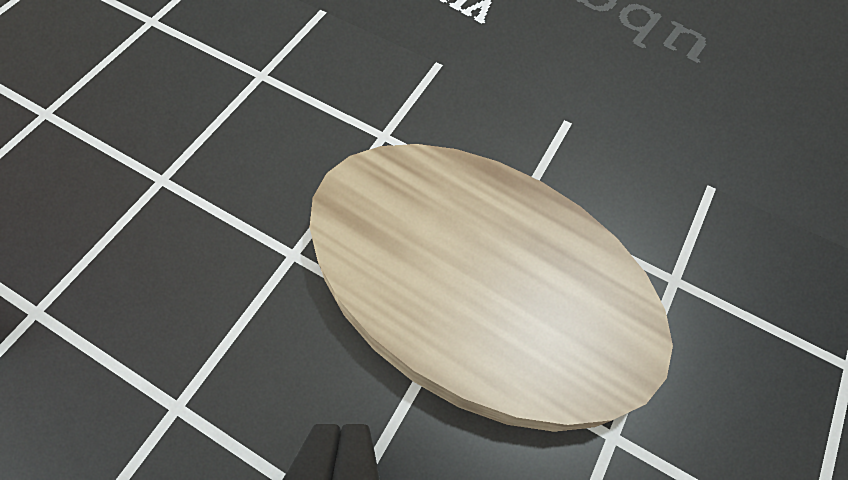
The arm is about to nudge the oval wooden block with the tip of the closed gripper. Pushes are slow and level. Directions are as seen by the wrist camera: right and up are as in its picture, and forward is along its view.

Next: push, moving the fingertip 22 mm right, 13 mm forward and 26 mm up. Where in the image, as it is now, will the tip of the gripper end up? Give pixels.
[441, 325]

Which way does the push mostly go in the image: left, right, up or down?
up

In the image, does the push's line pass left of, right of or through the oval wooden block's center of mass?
Through it

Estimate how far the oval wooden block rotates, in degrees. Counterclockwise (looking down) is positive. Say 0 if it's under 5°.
0
